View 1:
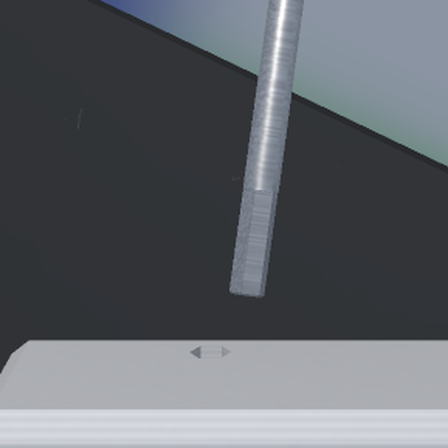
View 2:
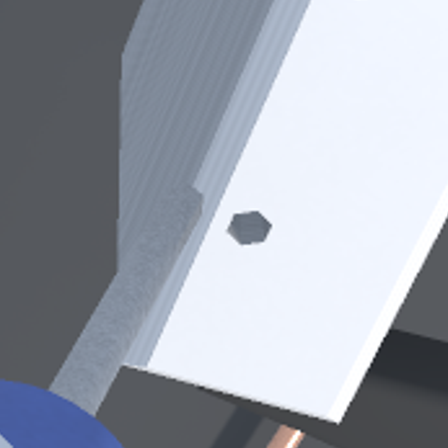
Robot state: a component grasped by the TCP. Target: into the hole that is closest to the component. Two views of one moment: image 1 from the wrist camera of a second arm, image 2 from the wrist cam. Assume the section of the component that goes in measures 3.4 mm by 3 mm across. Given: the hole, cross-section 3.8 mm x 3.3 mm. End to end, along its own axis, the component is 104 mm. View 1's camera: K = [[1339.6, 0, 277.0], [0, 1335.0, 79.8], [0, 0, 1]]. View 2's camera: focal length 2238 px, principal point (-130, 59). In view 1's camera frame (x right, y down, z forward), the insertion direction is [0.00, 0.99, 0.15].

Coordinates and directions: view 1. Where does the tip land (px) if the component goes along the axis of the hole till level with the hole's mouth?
(246, 327)
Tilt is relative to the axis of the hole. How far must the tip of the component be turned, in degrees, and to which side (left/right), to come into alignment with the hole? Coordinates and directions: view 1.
8 degrees, right
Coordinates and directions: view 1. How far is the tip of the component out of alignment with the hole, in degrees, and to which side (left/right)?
8 degrees, left
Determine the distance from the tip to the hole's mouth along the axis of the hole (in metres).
0.0032
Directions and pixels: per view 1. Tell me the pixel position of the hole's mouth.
(210, 352)
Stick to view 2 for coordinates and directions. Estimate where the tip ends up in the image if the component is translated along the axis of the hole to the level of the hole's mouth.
(184, 177)
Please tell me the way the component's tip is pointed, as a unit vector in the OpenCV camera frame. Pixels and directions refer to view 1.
[-0.13, 0.98, -0.14]
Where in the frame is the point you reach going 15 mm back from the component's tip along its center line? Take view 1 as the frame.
(267, 140)
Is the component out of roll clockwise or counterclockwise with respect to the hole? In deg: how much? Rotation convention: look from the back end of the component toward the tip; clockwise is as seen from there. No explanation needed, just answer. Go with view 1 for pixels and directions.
14° counterclockwise
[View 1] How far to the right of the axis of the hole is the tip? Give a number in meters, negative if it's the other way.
+0.0034
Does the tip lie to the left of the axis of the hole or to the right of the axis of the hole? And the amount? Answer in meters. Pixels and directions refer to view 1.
0.0034 m right
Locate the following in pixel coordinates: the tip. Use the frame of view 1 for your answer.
(246, 295)
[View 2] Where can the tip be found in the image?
(184, 200)
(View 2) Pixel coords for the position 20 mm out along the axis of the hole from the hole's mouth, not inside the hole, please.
(259, 390)
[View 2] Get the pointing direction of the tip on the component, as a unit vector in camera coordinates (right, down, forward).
[0.34, -0.33, 0.88]
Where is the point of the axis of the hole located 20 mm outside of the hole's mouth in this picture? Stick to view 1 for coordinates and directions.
(208, 135)
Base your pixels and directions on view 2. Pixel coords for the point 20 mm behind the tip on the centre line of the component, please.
(124, 308)
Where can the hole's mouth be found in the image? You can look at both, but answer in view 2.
(249, 228)
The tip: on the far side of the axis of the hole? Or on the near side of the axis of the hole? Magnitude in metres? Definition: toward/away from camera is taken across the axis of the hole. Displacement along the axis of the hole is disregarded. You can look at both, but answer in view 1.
0.0065 m to the far side
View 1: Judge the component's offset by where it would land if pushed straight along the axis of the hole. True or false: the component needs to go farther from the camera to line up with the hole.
False
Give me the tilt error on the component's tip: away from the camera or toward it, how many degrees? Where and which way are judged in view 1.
Toward the camera, 16°
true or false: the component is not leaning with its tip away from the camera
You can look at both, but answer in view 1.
true
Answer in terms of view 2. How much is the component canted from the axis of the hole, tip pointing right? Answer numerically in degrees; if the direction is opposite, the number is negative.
+13
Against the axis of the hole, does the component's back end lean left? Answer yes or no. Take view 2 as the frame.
Yes
